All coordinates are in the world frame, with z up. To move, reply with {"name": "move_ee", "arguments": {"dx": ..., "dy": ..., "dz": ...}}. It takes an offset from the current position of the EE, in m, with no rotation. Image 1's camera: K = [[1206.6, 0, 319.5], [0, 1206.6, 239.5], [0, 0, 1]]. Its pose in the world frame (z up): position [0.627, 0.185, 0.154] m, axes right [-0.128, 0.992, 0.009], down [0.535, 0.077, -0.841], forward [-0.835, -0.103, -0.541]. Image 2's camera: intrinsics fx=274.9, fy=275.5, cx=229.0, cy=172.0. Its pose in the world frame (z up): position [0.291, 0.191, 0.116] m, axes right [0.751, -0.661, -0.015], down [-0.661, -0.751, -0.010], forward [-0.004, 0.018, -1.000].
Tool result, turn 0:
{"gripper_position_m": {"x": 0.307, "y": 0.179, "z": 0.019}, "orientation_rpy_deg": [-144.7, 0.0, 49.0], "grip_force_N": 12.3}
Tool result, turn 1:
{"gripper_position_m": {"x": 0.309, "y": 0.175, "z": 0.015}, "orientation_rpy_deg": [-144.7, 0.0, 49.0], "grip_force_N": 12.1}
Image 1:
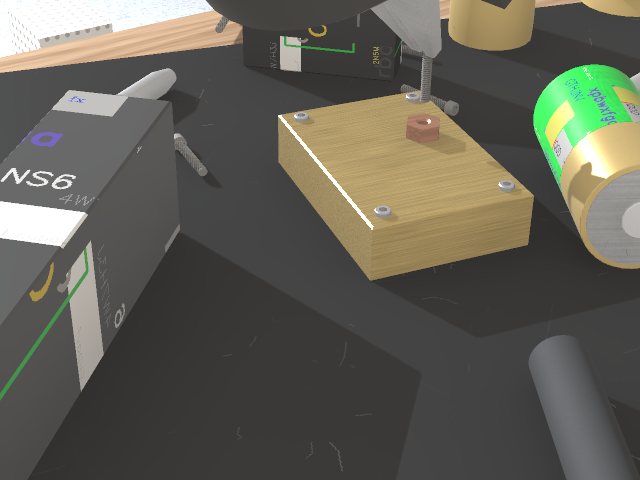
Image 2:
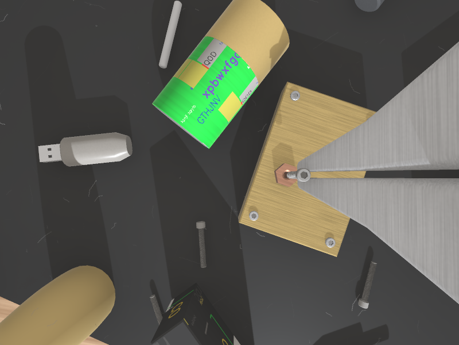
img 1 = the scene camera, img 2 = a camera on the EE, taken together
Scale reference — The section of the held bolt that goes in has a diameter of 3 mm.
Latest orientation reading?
[-144.7, 0.0, 49.0]
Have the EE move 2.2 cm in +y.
{"name": "move_ee", "arguments": {"dx": 0.000, "dy": 0.022, "dz": 0.000}}
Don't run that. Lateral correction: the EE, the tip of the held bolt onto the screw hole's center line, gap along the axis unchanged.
{"name": "move_ee", "arguments": {"dx": 0.000, "dy": 0.000, "dz": 0.000}}
